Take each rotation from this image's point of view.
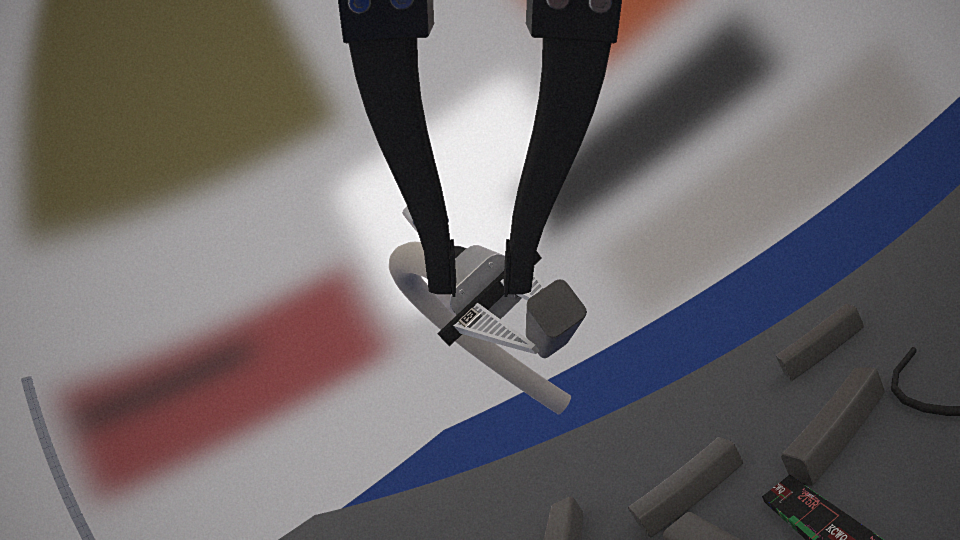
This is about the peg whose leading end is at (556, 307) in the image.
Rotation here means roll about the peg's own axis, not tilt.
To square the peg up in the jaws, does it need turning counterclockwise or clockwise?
counterclockwise
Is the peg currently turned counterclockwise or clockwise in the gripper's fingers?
clockwise
